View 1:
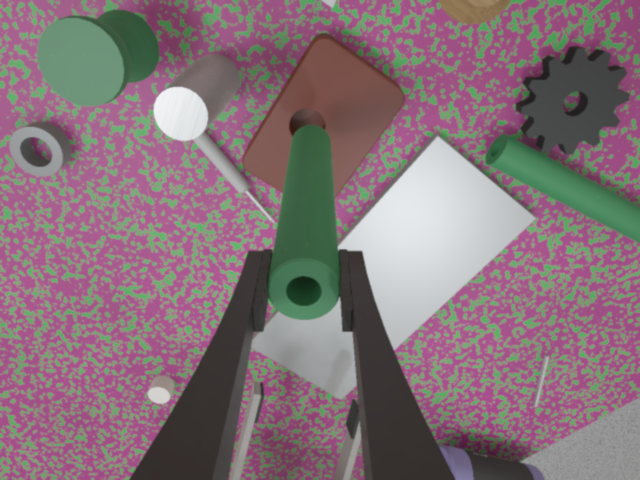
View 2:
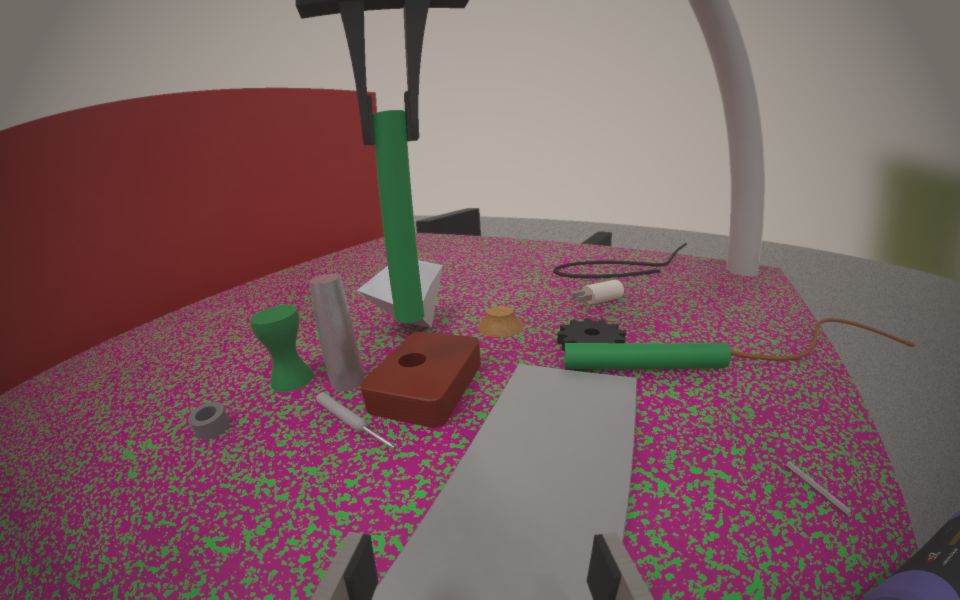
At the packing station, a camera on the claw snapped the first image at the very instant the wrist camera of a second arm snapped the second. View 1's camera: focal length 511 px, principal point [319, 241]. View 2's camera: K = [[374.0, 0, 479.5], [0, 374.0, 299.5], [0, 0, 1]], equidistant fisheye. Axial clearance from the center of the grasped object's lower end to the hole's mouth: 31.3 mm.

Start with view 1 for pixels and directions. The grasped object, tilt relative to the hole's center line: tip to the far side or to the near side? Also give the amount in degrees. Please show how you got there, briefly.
If it were straight, the grasped object would be seen about 17° from end-on
It's seen about 17° from end-on
Its rear end leans 17 - 17 = 0°
Answer: 0°
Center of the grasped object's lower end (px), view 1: [311, 144]
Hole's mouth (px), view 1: [307, 126]
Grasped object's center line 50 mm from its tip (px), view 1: [309, 182]
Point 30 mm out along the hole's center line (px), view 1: [305, 143]
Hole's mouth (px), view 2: [412, 359]
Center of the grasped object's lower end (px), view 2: [409, 317]
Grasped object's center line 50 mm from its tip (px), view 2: [400, 240]
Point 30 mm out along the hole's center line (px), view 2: [406, 319]
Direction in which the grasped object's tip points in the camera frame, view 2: [0.06, 0.93, 0.35]
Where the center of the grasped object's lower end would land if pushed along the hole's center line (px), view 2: [416, 359]
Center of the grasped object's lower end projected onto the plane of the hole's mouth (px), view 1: [312, 127]
